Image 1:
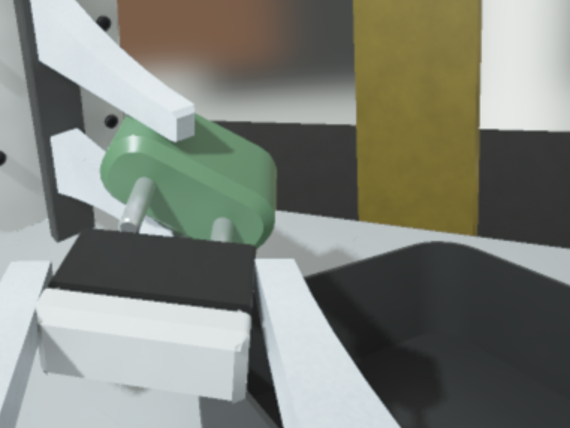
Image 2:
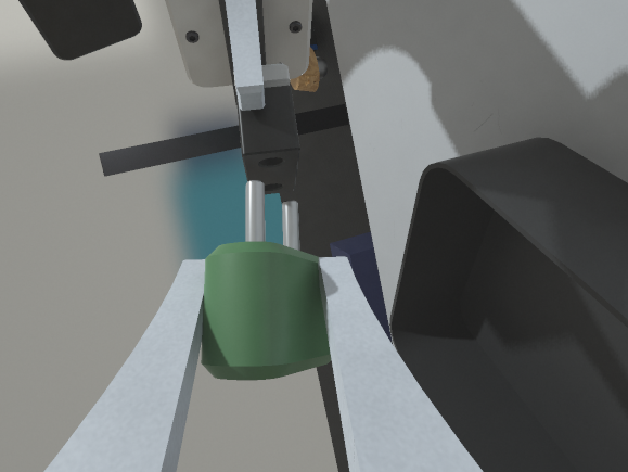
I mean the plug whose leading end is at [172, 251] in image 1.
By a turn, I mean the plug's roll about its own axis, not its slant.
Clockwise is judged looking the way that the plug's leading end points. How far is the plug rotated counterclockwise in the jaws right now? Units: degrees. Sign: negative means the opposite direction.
27
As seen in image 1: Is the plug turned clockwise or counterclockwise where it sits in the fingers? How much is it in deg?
Clockwise, 27°
